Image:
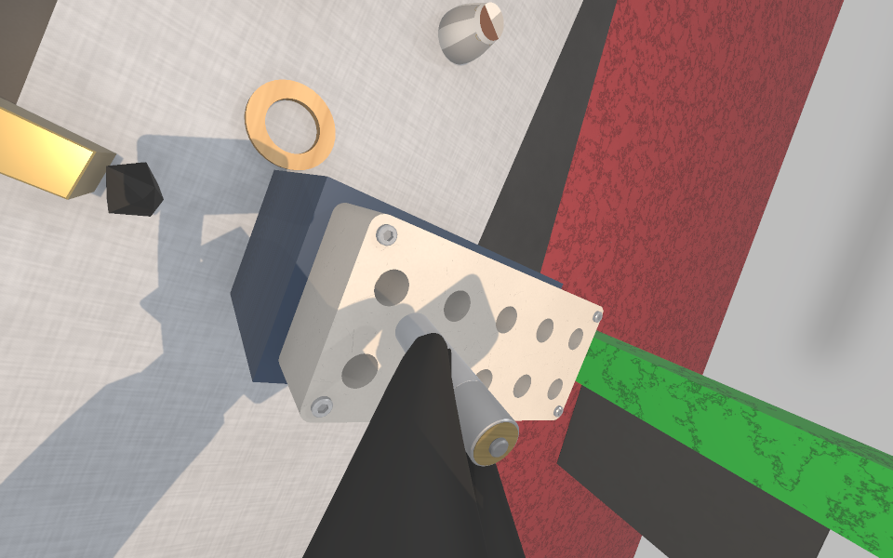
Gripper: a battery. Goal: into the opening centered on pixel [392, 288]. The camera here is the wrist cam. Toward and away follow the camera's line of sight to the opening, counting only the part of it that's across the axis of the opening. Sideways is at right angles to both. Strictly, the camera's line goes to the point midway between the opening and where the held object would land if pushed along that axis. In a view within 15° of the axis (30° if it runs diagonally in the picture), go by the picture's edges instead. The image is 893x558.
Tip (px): (412, 328)
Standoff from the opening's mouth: 9.3 mm
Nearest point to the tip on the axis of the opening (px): (407, 297)

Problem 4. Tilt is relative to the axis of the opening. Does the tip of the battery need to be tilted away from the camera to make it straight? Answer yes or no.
no

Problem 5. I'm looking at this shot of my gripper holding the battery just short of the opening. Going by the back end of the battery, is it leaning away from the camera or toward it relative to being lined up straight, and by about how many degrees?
Toward the camera, 4°

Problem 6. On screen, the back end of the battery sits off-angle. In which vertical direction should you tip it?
Up

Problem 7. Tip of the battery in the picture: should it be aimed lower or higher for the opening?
lower
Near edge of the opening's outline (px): (378, 277)
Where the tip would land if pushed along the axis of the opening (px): (397, 317)
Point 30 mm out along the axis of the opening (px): (450, 325)

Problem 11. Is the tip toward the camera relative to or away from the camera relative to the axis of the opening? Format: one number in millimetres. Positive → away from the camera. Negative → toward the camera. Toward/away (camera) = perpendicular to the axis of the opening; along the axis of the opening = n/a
7.8

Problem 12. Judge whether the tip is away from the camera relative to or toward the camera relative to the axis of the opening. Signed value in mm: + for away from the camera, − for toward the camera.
7.8
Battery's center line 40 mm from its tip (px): (485, 428)
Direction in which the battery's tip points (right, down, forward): [-0.43, -0.35, 0.83]
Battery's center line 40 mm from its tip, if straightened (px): (512, 406)
